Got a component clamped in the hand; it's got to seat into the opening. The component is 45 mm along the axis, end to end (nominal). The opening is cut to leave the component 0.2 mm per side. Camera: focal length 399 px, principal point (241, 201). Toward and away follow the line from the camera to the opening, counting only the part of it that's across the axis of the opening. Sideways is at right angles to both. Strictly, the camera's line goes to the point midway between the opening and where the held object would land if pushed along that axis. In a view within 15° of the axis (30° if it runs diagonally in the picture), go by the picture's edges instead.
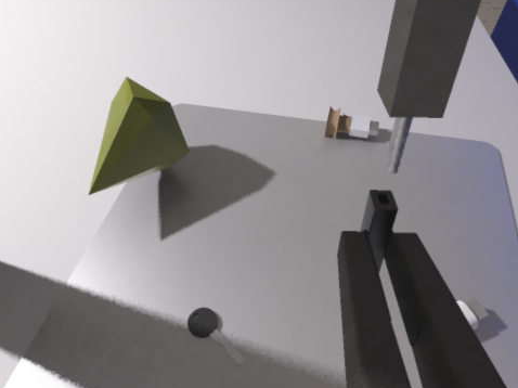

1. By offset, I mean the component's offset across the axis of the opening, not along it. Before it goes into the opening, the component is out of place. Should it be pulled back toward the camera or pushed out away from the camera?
Pushed out
